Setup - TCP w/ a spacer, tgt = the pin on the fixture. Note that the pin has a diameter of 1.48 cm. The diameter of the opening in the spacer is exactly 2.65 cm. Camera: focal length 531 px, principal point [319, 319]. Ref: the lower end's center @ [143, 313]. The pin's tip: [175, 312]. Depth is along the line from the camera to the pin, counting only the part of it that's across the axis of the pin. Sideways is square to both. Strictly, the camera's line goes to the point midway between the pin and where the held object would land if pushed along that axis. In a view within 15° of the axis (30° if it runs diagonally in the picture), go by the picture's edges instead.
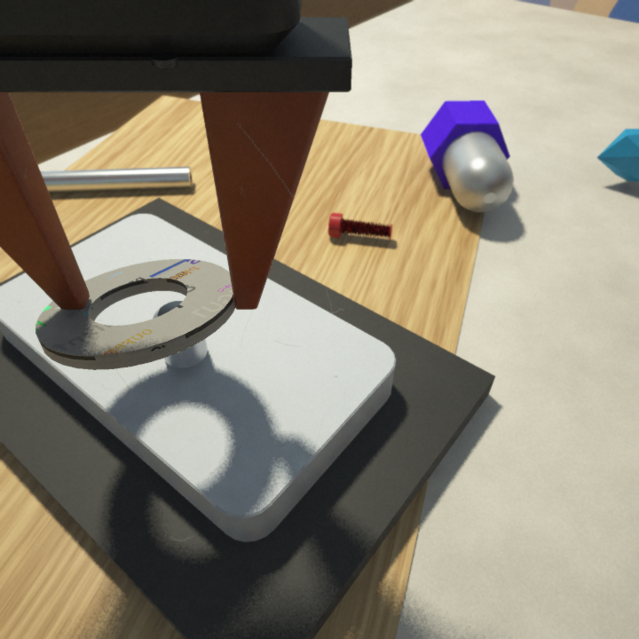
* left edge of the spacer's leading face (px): [41, 340]
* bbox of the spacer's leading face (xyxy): [41, 271, 237, 370]
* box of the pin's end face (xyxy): [157, 300, 192, 324]
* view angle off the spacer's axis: 63.7°
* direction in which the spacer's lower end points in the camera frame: [0.10, 0.85, 0.51]
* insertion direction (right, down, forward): [0.00, 0.70, 0.71]
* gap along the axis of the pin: 14.2 mm
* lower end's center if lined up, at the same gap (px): [165, 278]
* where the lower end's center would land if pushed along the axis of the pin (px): [154, 347]
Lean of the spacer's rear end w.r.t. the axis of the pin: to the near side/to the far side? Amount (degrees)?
far side, 15.5°
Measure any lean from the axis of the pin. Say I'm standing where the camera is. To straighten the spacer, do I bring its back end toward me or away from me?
Toward
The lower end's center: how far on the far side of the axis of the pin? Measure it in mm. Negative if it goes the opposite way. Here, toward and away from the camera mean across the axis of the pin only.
-12.5
